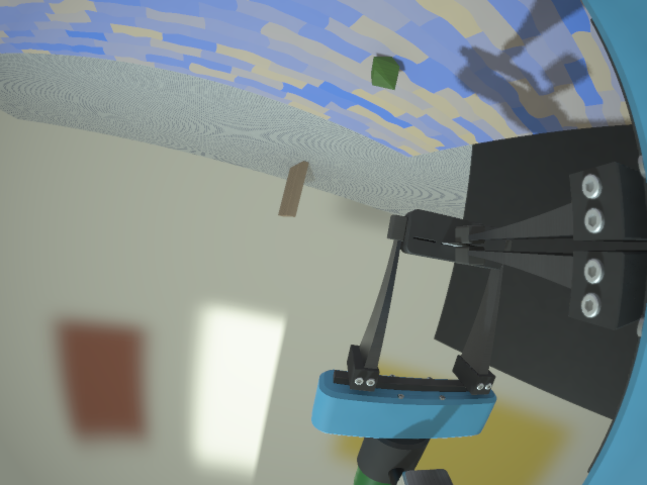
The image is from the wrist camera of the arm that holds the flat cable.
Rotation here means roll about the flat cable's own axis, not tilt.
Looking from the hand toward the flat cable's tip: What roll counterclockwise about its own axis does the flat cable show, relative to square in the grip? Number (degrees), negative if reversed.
-10
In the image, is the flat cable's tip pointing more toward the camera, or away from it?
away
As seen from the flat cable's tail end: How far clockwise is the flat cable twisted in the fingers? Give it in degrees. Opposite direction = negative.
+10
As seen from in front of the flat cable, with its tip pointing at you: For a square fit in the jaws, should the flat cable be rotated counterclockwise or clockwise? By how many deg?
clockwise, 10°
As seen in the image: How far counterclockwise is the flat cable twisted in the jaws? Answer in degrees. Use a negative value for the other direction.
-10
